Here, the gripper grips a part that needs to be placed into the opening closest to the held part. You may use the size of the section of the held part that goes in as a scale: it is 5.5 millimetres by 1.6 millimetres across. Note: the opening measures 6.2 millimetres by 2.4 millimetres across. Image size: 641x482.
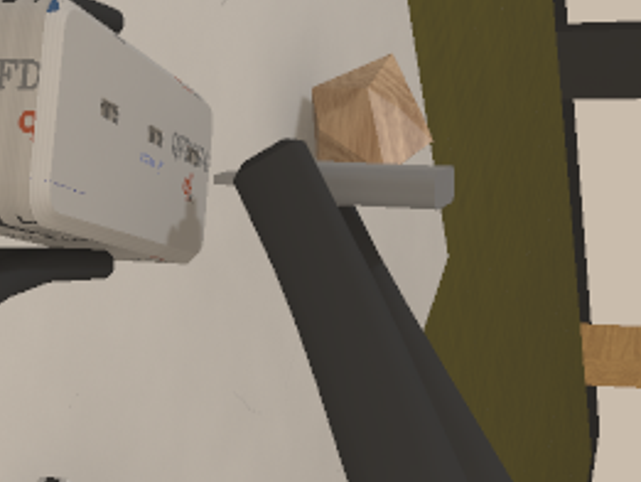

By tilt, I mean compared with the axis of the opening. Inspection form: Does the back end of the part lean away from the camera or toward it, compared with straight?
The back end leans 8.3° toward the camera.

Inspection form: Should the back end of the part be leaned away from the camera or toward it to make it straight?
The back end should be leaned 8.3° away from the camera.

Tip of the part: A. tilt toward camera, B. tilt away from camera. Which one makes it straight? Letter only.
A

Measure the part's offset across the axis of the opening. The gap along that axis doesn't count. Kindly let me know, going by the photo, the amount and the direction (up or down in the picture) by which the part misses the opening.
Down, 3 mm

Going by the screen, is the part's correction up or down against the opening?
The correction is up on the screen.

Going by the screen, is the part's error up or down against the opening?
The error is down on the screen.
